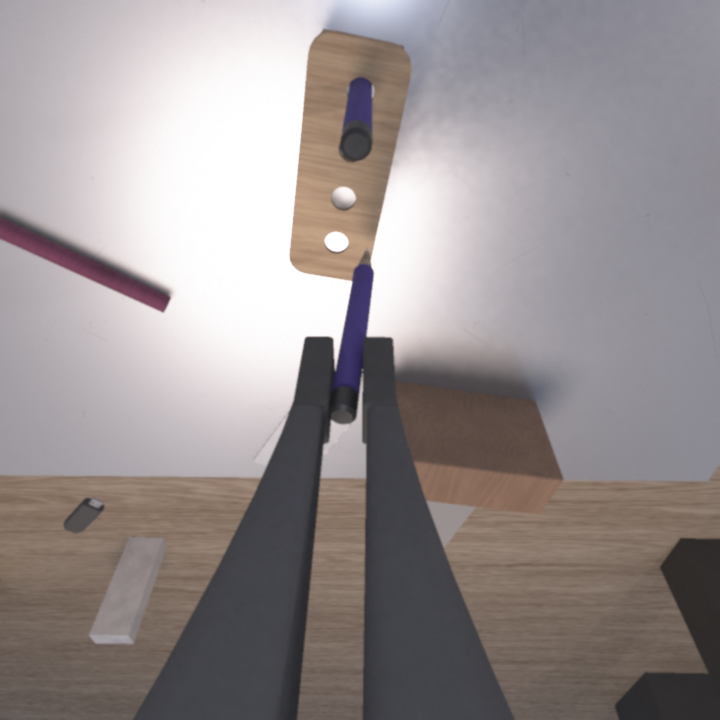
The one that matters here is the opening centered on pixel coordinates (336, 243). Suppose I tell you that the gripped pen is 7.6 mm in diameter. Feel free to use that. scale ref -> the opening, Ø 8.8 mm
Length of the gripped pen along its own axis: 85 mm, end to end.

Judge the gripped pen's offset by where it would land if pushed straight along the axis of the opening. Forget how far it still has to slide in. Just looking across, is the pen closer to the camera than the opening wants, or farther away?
closer
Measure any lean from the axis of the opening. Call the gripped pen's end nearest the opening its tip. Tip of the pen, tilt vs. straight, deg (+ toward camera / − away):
3.6°
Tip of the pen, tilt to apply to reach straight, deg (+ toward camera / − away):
-3.6°
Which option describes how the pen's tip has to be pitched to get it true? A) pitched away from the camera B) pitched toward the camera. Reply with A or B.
A
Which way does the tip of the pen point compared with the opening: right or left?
Right
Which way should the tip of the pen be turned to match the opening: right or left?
Left
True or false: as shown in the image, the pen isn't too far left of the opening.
True
